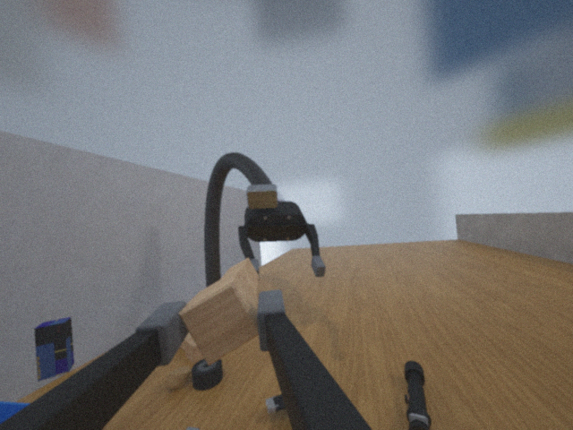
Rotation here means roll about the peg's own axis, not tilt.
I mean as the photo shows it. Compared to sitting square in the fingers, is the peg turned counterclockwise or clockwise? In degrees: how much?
Counterclockwise, 24°
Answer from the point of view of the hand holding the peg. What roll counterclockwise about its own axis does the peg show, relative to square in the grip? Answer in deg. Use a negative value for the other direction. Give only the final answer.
+24
